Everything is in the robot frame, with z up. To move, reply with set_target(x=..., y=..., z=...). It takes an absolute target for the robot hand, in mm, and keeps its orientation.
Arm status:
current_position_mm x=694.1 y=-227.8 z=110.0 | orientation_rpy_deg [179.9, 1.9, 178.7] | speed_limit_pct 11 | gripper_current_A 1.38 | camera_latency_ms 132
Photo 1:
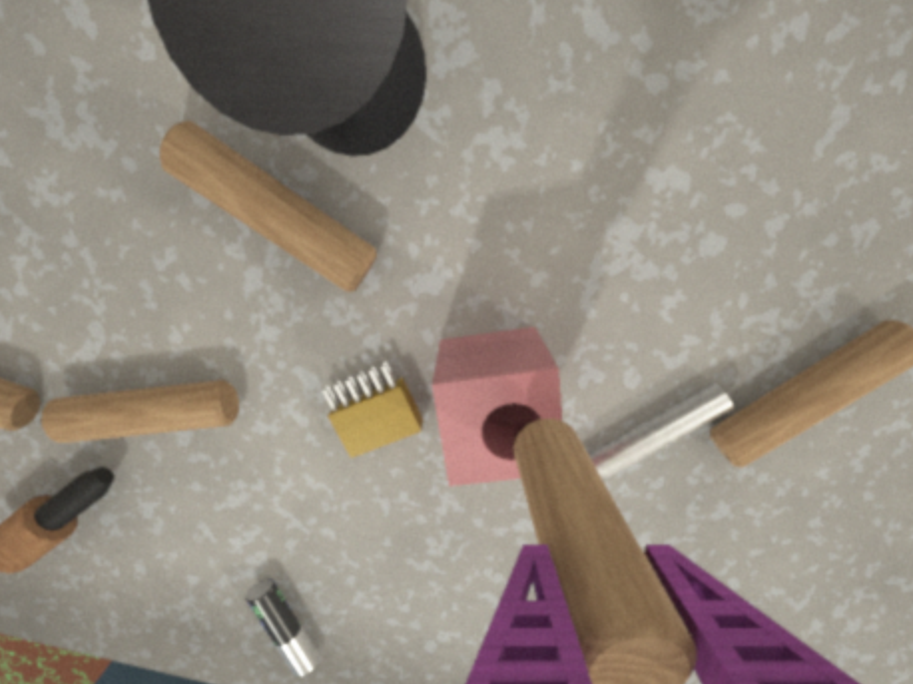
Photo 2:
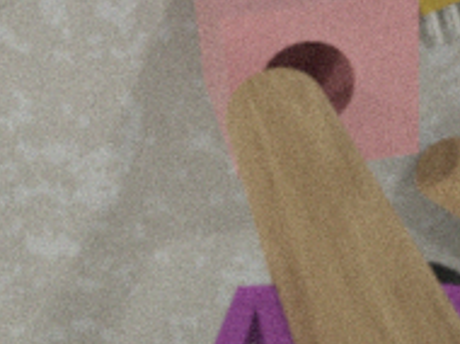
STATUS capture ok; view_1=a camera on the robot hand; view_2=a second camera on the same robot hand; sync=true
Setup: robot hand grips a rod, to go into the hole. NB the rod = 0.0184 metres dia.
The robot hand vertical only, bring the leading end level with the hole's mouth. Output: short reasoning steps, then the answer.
Now at x=694.1 y=-227.8 z=110.0
Move by x=0.0 y=0.0 z=-9.4
x: 694.1 + 0.0 = 694.1
y: -227.8 + 0.0 = -227.8
z: 110.0 - 9.4 = 100.6
Final answer: set_target(x=694.1, y=-227.8, z=100.6)
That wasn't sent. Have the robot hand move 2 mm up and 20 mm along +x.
set_target(x=714.1, y=-227.8, z=112.0)
